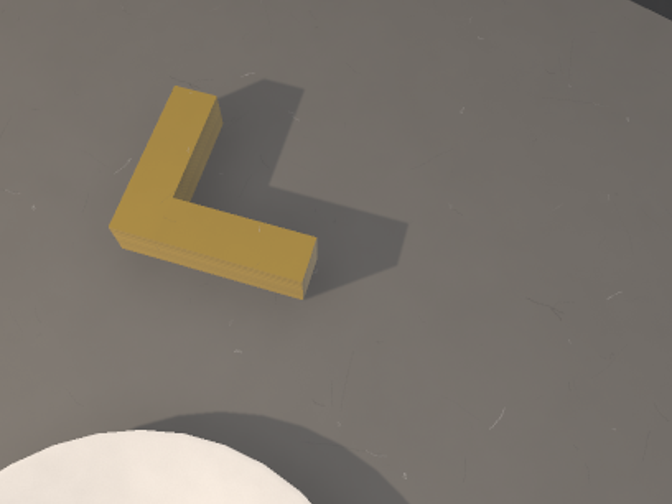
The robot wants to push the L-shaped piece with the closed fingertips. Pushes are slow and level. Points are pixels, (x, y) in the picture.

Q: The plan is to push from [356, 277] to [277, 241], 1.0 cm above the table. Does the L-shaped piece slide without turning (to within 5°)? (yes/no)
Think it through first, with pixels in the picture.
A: In the picture, it goes mostly left.
The center of mass is at [200, 206]. Projected to the push's height, it's at [202, 210].
The push's line passes through the center of mass.
Pushing left, through the center of mass, slides it with almost no turn.
Answer: yes
